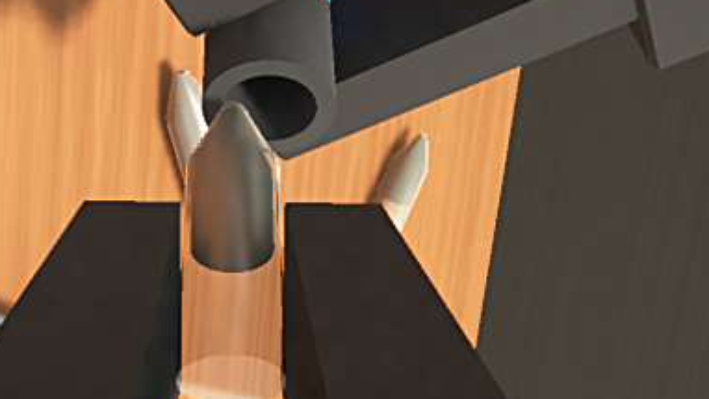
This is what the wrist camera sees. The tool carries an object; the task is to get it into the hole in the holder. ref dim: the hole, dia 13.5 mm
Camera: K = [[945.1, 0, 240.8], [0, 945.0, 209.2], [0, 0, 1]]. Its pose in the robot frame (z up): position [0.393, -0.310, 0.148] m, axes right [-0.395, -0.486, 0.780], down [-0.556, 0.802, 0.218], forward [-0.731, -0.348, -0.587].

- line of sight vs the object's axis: 46°
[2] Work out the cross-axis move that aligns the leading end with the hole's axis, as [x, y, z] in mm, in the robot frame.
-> [-2.2, -2.4, 3.9]
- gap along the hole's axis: 0.2 mm
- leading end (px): [232, 108]
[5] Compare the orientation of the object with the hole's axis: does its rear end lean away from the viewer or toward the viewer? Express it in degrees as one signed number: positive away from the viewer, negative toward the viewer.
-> -1
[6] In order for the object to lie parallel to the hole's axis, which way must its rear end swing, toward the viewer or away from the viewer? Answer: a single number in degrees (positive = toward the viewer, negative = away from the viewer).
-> -1
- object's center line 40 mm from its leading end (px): [231, 364]
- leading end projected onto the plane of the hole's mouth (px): [232, 108]
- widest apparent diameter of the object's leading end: 22 px
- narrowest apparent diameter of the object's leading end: 15 px
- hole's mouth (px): [268, 109]
